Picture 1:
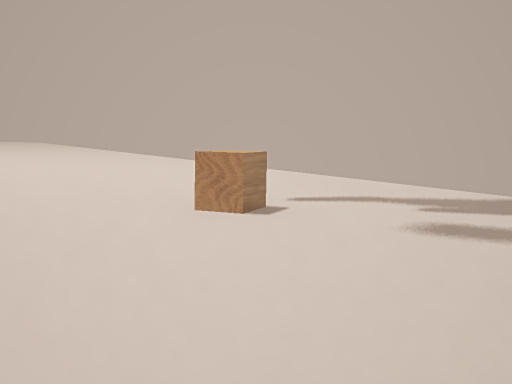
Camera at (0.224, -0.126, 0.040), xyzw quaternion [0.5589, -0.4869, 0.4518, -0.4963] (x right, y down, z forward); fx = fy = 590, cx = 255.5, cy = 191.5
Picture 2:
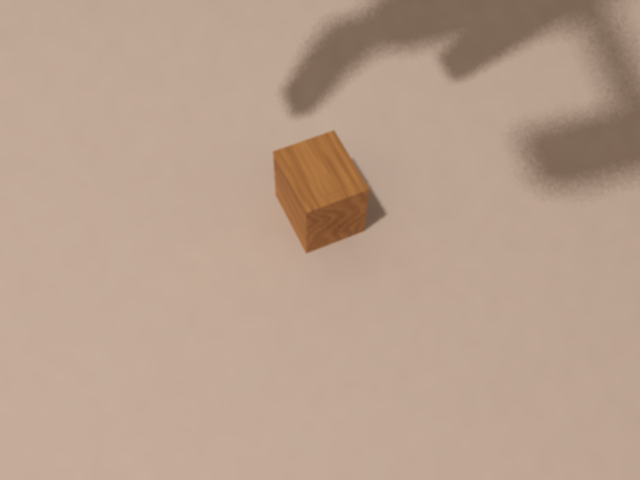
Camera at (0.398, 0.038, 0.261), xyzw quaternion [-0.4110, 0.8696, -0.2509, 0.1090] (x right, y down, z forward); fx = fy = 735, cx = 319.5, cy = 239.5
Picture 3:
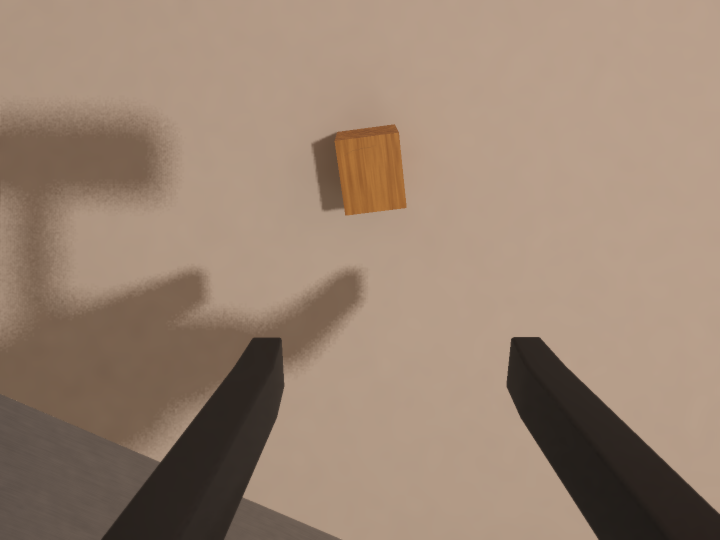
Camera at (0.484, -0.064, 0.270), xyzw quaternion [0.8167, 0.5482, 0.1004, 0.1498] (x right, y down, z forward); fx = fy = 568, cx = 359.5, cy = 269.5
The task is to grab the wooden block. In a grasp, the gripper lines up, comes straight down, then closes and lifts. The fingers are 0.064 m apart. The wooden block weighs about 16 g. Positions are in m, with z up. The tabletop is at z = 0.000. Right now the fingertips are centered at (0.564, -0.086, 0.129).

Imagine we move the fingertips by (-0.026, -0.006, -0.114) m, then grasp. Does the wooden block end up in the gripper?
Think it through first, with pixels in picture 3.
Open fingertips: (278, 194) and (417, 194)
Their height above the table: 0.015 m
Way in: clear.
The fingers overlap it by 0.016 m from their tips.
Width at the pads: 0.027 m
Once gripped, the pads press on it head-on.
Weight: about 16 g
Center of mass: (370, 168), 0.012 m horizontally from the middle of where it's gripped
The pads can hold that.
Answer: Yes.
